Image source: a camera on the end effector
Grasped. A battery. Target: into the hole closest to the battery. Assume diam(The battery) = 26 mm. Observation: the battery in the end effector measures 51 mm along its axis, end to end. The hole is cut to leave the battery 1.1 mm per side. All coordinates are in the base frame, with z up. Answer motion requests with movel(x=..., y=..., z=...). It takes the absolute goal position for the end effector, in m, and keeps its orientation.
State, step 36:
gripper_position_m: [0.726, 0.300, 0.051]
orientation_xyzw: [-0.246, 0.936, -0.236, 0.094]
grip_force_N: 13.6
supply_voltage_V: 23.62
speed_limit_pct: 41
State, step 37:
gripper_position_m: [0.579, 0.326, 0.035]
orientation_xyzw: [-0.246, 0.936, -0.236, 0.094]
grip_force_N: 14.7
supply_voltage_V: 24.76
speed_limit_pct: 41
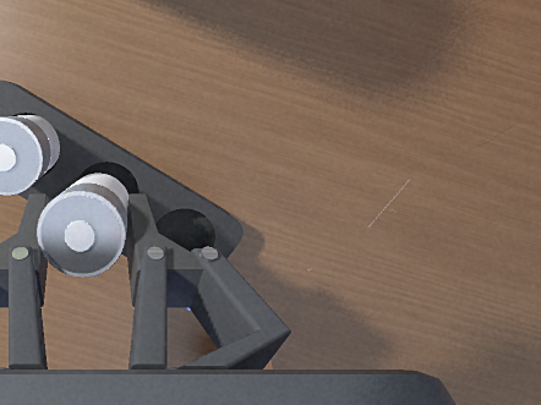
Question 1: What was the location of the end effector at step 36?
[0.726, 0.300, 0.051]
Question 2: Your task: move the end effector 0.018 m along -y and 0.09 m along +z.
movel(x=0.579, y=0.308, z=0.125)
